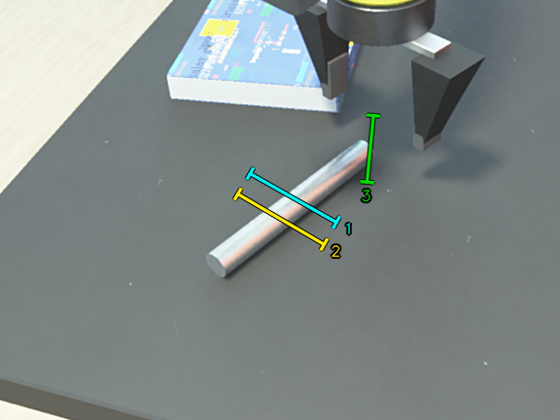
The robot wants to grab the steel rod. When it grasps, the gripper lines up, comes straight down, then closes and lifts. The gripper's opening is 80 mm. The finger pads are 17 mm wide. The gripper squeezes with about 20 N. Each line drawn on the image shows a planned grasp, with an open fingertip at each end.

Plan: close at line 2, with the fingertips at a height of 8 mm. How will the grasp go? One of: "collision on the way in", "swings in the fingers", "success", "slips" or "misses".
success
